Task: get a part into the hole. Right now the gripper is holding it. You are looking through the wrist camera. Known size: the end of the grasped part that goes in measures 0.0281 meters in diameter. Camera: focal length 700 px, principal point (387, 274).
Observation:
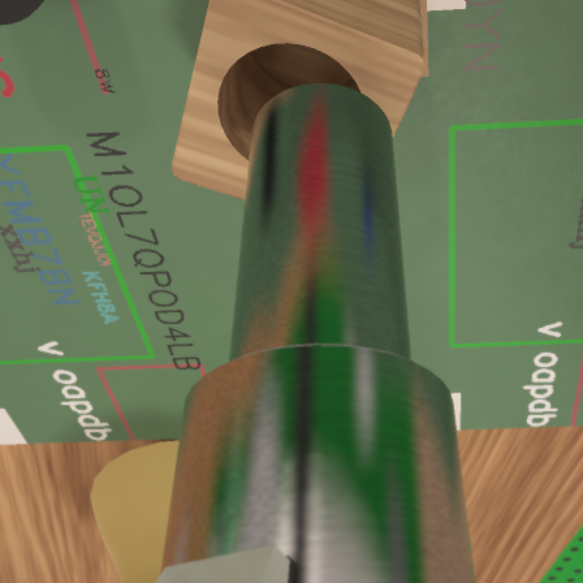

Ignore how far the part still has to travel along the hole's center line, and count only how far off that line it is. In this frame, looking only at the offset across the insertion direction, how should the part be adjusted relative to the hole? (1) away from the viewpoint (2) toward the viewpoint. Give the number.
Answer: 1
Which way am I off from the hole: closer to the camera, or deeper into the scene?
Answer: Closer to the camera.
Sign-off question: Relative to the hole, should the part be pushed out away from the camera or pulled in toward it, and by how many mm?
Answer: Out away from the camera, 2.8 mm
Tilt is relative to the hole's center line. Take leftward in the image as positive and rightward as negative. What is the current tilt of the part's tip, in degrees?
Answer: 5.8°
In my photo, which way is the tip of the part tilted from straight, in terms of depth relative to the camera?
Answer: Toward the camera
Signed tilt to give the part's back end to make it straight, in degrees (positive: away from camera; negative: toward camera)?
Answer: -10.1°
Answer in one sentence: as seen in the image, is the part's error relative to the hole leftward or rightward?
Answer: Its error is rightward.
